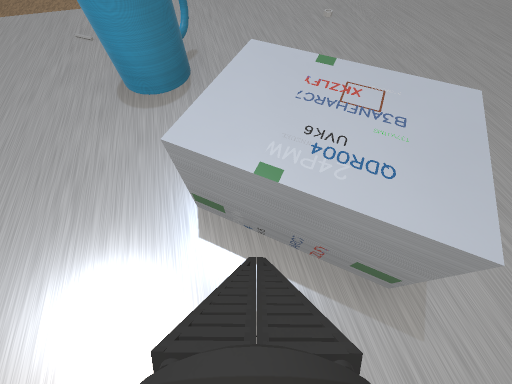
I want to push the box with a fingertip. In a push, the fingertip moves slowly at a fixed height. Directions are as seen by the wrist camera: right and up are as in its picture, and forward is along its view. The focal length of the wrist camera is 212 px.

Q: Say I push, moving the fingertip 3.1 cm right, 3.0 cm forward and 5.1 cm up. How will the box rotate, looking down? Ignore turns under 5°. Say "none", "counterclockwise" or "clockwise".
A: none
